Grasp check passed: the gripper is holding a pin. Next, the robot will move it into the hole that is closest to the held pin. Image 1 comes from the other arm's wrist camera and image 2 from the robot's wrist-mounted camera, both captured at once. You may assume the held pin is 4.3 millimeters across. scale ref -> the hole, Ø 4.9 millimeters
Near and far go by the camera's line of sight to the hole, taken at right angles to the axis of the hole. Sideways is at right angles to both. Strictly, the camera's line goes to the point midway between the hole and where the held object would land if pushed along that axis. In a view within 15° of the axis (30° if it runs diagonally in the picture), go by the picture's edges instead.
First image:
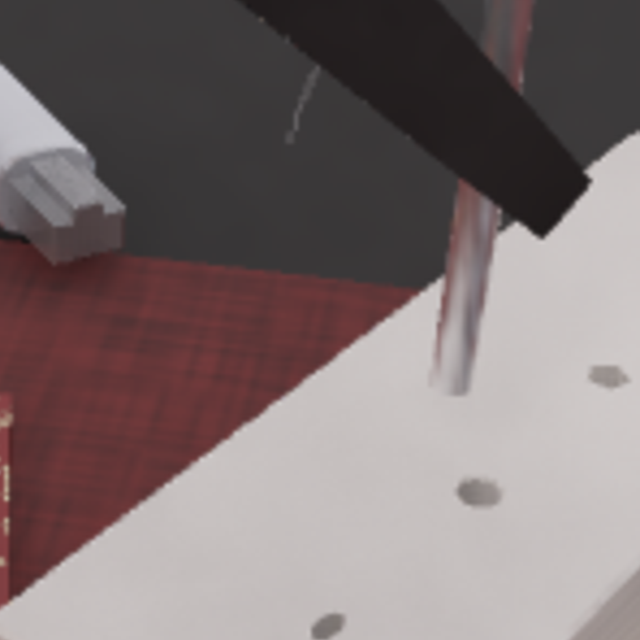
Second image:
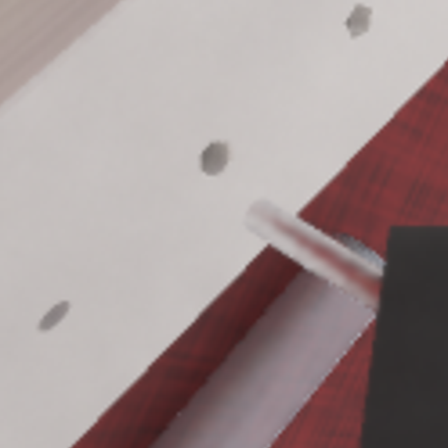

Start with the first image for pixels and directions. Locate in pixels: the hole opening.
(479, 491)

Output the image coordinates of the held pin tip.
(450, 384)

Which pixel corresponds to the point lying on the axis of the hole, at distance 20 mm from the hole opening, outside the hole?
(503, 332)

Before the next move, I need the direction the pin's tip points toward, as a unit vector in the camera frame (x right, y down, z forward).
[-0.03, 0.76, 0.65]

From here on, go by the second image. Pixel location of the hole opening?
(216, 159)

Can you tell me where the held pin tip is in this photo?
(258, 215)

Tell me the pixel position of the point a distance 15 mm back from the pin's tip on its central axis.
(345, 269)

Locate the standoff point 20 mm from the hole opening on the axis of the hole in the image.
(320, 217)

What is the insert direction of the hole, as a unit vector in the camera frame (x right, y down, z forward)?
[-0.72, -0.36, 0.59]

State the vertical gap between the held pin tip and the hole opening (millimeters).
15.0 mm

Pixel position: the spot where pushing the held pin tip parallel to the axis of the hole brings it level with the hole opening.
(182, 170)

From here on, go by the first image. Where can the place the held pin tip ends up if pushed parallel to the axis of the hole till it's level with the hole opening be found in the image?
(435, 501)

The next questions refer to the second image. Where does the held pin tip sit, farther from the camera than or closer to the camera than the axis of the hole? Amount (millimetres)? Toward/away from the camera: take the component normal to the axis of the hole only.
Closer, 4.1 mm

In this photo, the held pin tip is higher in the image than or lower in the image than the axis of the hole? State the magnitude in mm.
Lower, 3.4 mm

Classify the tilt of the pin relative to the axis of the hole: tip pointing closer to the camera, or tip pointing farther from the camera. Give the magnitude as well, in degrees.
Closer, 1°

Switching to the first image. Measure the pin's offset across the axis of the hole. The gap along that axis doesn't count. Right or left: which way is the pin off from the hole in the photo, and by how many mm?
Left, 4.5 mm
